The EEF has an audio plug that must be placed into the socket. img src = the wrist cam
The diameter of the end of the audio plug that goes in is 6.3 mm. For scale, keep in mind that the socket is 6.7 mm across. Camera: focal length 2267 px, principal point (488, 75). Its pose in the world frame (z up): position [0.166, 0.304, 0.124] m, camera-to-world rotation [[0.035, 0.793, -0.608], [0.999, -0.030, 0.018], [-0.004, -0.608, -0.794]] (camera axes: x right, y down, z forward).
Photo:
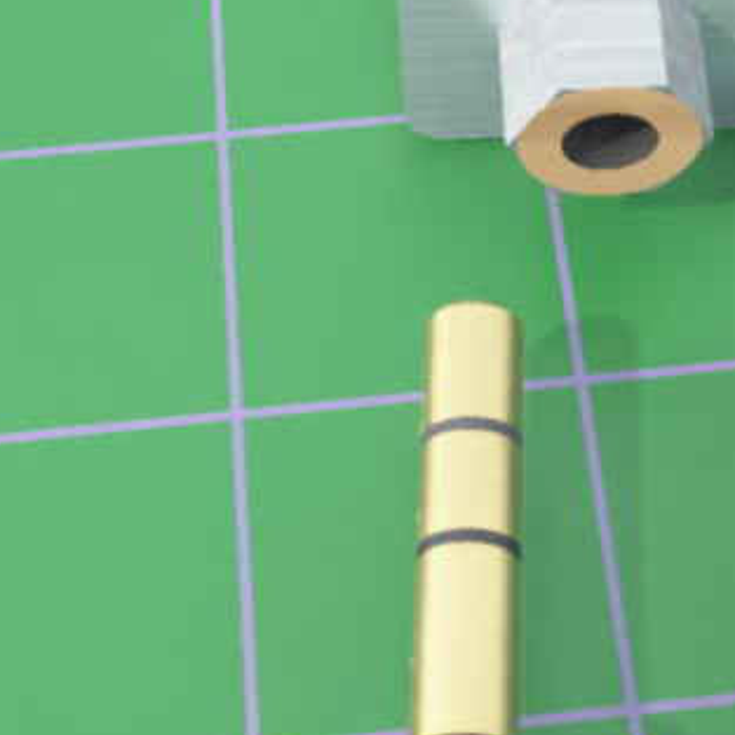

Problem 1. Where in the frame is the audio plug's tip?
(475, 317)
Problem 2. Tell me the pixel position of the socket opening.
(610, 142)
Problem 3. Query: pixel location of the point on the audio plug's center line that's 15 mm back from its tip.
(469, 528)
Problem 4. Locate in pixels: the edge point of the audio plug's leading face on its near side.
(472, 299)
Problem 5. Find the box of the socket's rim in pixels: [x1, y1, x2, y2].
[560, 112, 659, 170]
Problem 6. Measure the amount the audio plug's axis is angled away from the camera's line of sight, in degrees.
59
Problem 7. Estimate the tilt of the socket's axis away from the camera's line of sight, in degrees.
55
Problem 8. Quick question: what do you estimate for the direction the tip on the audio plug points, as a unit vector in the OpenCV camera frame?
[0.02, -0.80, 0.61]
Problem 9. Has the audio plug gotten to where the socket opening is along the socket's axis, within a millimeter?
No
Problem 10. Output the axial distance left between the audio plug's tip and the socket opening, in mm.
11.5
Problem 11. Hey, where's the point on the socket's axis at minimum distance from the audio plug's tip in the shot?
(624, 287)
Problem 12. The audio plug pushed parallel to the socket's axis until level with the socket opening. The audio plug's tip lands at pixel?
(468, 172)
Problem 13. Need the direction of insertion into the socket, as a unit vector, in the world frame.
[-1.00, -0.01, 0.00]
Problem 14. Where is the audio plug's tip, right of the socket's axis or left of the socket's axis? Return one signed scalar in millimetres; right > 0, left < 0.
-9.7
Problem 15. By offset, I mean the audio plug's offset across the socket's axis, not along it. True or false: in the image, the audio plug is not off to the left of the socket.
False
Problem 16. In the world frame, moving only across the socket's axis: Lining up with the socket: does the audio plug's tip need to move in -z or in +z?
+z
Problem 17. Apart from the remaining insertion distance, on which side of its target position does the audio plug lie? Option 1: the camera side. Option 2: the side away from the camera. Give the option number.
2
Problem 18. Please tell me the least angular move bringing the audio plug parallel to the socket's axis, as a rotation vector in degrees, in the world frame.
[0, 0, 4]
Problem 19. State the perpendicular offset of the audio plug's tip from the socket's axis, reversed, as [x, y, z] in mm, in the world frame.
[-0.1, 9.6, 2.9]
